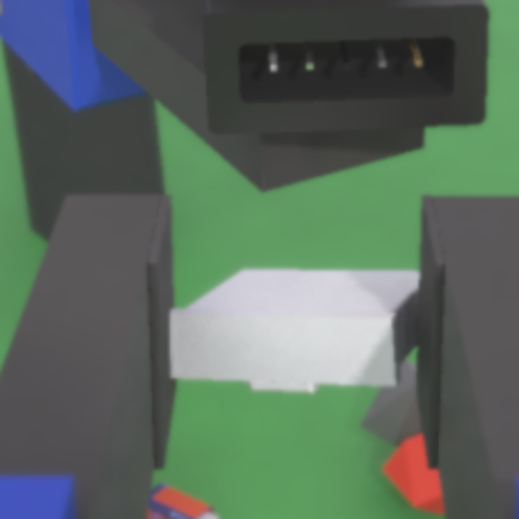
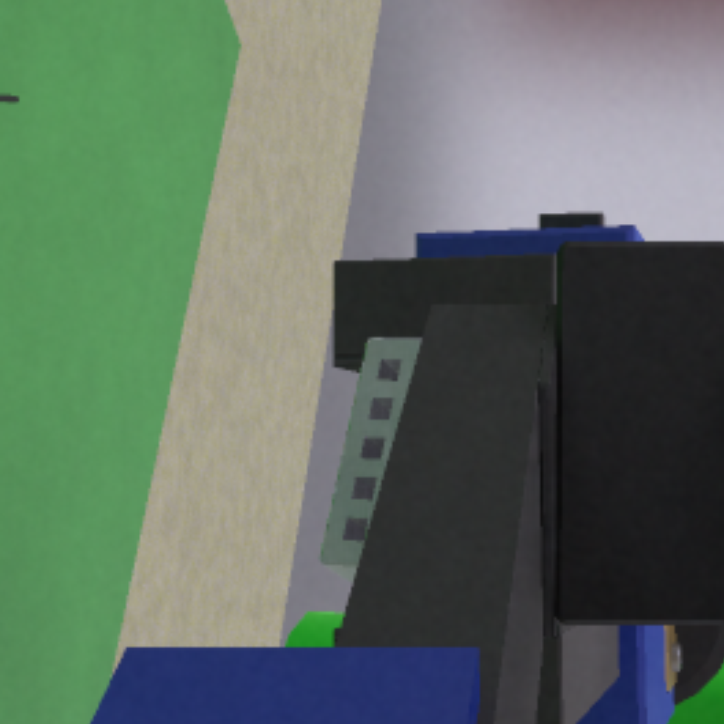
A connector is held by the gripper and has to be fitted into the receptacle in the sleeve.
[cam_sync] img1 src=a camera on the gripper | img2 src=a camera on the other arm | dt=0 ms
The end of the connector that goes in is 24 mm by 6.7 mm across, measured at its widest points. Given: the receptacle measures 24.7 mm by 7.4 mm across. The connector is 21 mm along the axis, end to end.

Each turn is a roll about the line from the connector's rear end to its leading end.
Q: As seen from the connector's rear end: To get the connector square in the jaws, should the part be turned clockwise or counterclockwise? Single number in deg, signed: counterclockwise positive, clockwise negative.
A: -4
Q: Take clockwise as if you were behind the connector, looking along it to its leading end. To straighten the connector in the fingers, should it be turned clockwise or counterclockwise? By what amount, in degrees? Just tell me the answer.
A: 4° clockwise
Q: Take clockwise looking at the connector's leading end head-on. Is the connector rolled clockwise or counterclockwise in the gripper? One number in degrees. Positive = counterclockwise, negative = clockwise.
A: -4
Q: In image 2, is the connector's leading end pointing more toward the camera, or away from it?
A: Toward
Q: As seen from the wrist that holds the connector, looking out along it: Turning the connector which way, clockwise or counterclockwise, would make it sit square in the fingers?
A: Clockwise
